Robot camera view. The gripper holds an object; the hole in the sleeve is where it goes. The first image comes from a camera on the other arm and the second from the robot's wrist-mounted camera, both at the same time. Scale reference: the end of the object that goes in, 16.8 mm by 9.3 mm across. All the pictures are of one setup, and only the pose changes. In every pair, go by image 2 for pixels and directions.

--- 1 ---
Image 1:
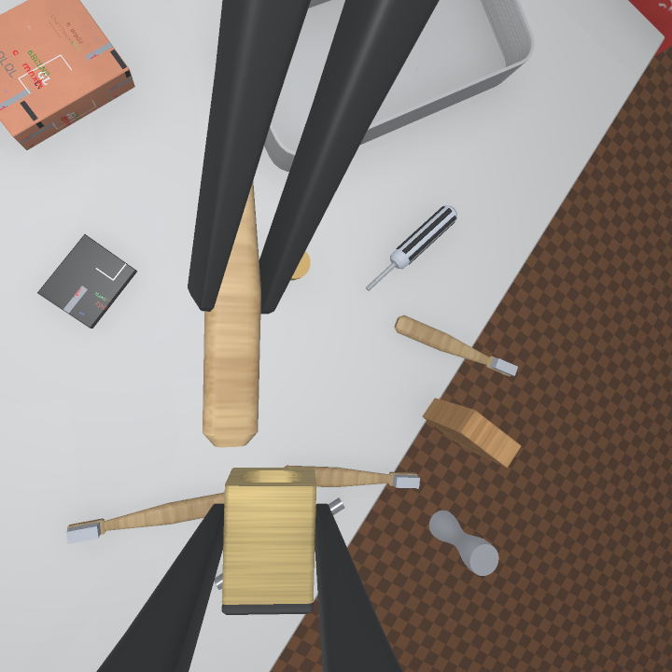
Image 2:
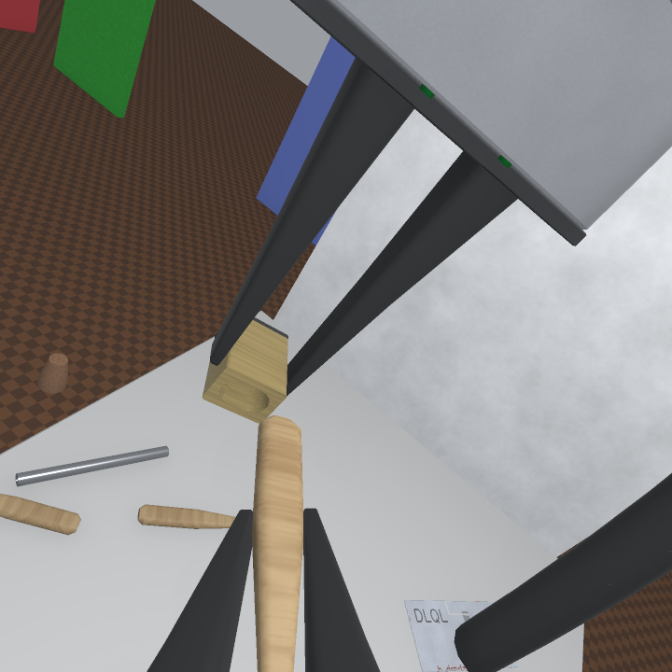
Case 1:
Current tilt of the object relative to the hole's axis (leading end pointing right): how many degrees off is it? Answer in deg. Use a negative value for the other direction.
-1

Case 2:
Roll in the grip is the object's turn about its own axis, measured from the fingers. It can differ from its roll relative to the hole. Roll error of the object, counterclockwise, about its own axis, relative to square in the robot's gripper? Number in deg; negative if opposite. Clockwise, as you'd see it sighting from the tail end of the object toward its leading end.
-23

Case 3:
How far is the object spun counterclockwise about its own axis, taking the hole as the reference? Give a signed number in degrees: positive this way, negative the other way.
+12

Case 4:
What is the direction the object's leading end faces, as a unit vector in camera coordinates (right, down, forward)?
[-0.07, -0.61, 0.79]

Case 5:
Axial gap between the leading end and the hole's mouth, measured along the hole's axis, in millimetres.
11.7 mm

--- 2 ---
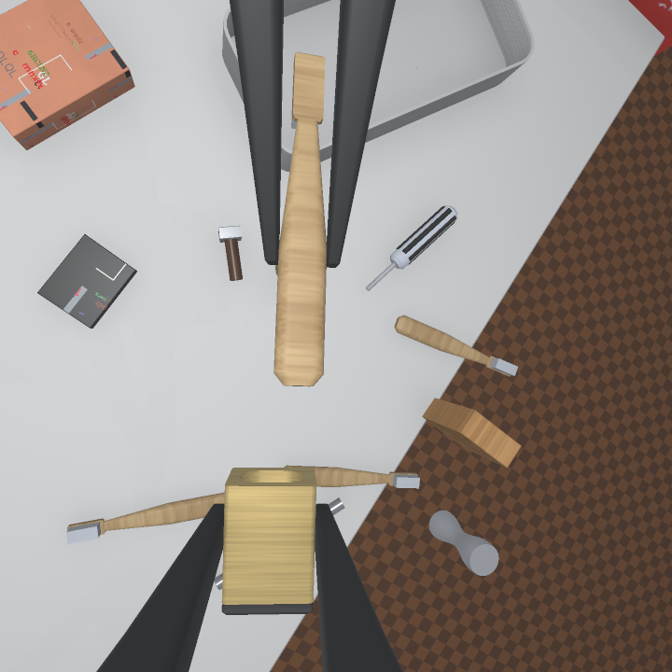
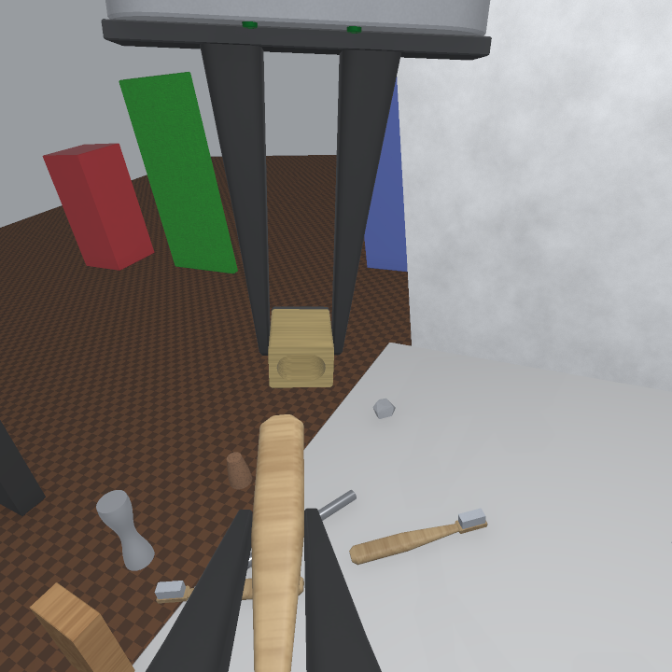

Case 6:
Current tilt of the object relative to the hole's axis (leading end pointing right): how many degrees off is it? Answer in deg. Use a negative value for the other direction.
0

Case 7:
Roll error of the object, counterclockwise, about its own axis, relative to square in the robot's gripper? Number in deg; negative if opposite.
+8

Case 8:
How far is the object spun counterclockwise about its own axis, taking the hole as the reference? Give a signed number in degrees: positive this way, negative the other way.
+8

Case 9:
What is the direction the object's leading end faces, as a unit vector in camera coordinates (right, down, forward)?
[-0.05, -0.63, 0.78]

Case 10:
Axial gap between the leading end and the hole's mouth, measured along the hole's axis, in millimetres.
28.8 mm

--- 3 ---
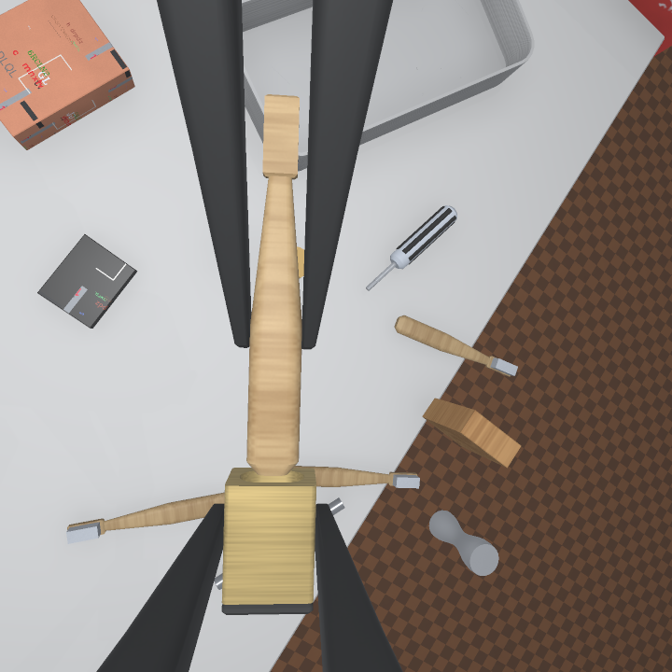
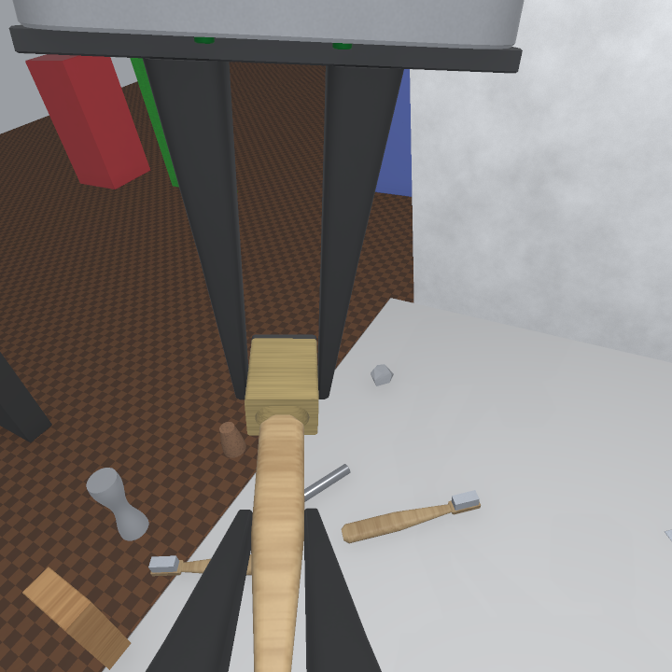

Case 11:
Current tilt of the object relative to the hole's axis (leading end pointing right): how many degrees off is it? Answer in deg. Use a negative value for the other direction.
0

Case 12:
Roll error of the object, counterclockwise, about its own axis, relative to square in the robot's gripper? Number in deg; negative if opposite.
0

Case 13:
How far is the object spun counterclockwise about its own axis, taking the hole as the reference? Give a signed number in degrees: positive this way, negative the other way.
0

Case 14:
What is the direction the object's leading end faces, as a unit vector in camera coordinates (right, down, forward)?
[-0.05, -0.63, 0.78]

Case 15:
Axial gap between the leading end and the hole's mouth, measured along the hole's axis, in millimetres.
1.0 mm
